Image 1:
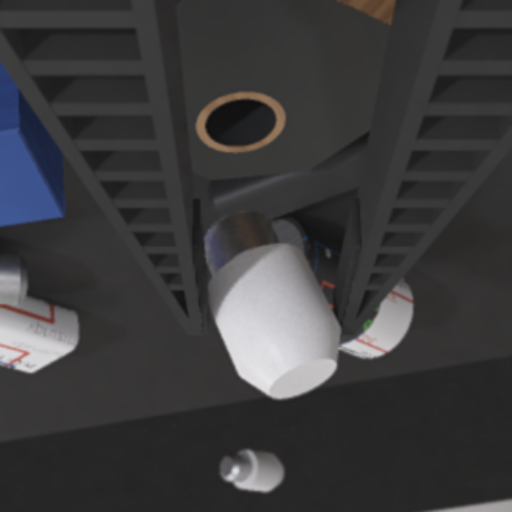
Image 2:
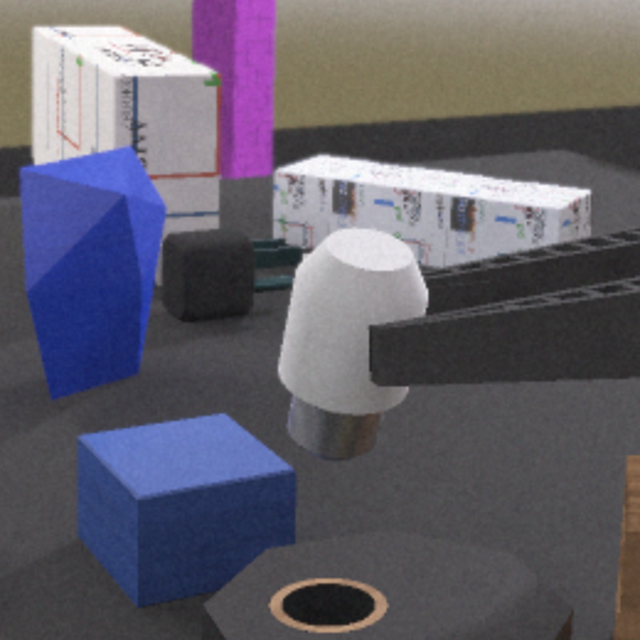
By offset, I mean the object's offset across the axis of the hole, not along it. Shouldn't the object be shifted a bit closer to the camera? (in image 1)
No
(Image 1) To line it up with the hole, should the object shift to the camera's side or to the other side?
the other side
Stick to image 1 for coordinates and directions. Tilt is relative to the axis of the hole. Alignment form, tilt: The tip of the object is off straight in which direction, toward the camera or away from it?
The tip is off straight by 2° away from the camera.
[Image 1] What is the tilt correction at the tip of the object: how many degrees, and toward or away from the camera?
2° toward the camera
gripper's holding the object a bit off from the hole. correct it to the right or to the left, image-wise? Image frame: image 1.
to the right
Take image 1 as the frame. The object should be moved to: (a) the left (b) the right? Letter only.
b
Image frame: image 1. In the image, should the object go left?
No
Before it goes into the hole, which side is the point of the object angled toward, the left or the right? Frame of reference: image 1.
It's angled toward the left.
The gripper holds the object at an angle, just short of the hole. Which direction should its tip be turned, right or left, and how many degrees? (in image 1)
Right, 15 degrees
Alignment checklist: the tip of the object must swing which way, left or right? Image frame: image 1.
right
